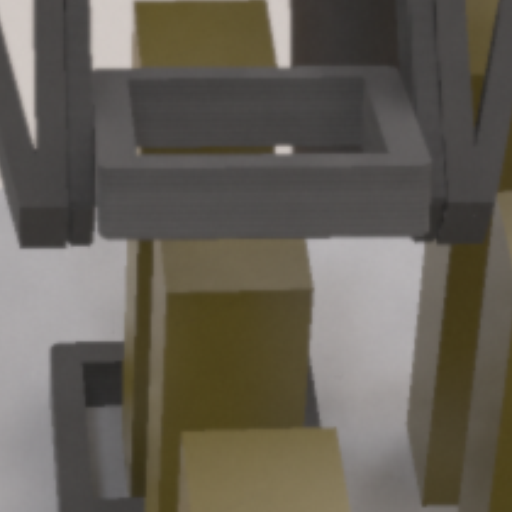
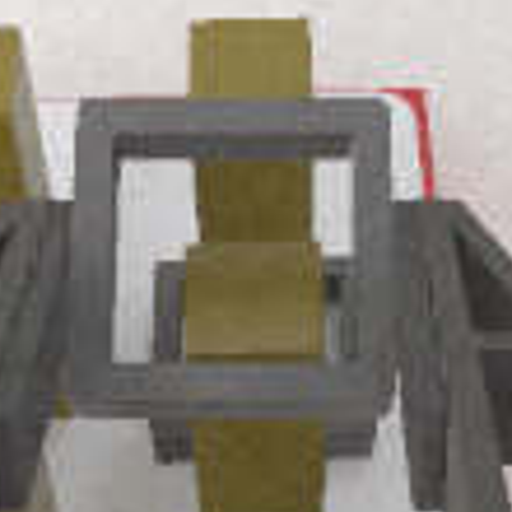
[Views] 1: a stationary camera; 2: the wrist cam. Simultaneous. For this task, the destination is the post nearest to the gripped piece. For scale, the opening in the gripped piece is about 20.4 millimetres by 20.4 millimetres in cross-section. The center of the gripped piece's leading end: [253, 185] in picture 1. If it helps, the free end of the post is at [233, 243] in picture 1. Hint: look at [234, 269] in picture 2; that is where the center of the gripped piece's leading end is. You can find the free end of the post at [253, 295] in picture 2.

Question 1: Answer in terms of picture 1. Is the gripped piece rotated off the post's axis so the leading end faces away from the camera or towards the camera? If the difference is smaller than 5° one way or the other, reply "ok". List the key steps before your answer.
Leading end at [253, 185]
10 mm back along its center line: [254, 71]
If it were straight, that would be at [258, 89]
The difference has a component of 23.3 px away from the camera
At about 7.22 px/mm, that's 23.3 / 7.22 = 3.2 mm
Its tail end leans asin(3.2 / 10) = 19° that way, so its leading end points towards the camera
=> Towards

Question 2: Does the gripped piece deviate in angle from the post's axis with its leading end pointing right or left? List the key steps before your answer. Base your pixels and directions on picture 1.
Leading end at [253, 185]
10 mm back along its center line: [254, 71]
If it were straight, that would be at [258, 89]
The difference has a component of 4.6 px left
At about 12.12 px/mm, that's 4.6 / 12.12 = 0.4 mm
Its tail end leans asin(0.4 / 10) = 2° that way, so its leading end points right
=> Right

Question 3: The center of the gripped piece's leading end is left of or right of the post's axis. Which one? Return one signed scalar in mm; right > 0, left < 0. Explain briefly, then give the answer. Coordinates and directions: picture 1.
Leading end at [253, 185], post at [233, 243]
Gap along the axis ≈ 5.3 mm
Pushed straight on, it lands at [250, 234]
Its miss has a component of 16.0 px right
Scale that way ≈ 11.77 px/mm
Offset = 16.0 / 11.77 = 1.4 mm
=> 1.4

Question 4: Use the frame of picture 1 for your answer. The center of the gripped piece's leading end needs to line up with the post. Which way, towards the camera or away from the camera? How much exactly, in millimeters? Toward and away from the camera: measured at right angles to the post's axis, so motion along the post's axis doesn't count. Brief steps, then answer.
Picture 1: leading end at [253, 185], post at [233, 243]
Picture 2: leading end at [234, 269], post at [253, 295]
Let g be the gap along the axis, d the offset away from picture 1's camera, and s the offset to the right in picture 1
s ≈ 1.4 mm
In picture 1 it looks 5.0 mm out along the axis: 0.78 g + 0.63 d = 5.0
In picture 2 it looks 2.3 mm out along the axis: 0.61 g - 0.78 d + 0.12 s = 2.3
Solving: g = 5.3 mm, d = 1.4 mm
=> Towards, 1.4 mm

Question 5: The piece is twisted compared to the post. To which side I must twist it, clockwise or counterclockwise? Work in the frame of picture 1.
Counterclockwise

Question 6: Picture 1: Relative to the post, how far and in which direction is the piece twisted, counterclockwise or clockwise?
It's twisted 2° clockwise.

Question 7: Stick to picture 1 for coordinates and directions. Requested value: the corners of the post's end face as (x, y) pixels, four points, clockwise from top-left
[155, 199], [299, 196], [314, 288], [165, 292]

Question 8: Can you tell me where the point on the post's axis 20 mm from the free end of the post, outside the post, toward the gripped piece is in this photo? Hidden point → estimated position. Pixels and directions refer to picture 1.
[243, 51]

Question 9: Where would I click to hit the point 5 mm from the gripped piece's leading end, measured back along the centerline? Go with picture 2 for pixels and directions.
[232, 249]

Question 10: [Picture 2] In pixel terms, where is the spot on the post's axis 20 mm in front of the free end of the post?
[246, 143]

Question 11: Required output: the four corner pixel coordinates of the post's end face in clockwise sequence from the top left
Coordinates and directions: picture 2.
[184, 244], [320, 240], [325, 350], [183, 354]

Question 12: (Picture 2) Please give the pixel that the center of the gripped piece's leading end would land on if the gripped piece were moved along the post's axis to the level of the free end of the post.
[236, 306]
